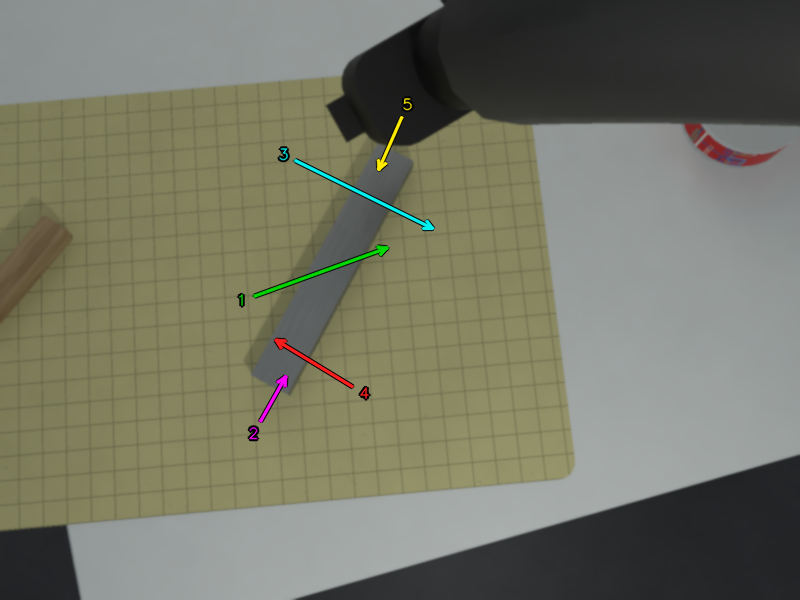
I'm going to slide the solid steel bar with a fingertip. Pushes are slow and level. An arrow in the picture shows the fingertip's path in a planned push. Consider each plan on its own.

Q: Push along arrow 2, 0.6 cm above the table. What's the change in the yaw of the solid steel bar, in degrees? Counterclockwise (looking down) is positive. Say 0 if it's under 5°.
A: 0

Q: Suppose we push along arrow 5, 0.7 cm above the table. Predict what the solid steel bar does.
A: It slides along with almost no turn.
